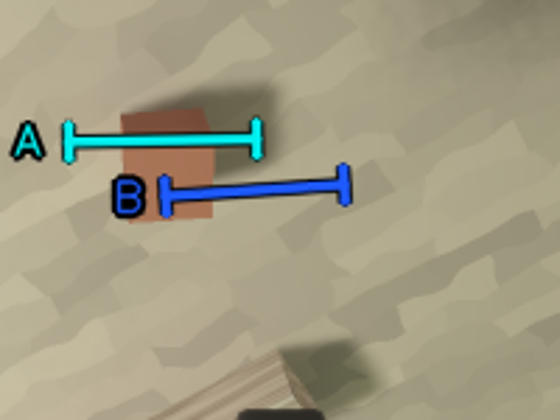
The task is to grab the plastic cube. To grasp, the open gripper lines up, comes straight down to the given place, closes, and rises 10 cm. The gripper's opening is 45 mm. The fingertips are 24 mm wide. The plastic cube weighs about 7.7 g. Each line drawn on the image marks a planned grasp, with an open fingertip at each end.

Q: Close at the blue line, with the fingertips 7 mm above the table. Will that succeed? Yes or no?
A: No
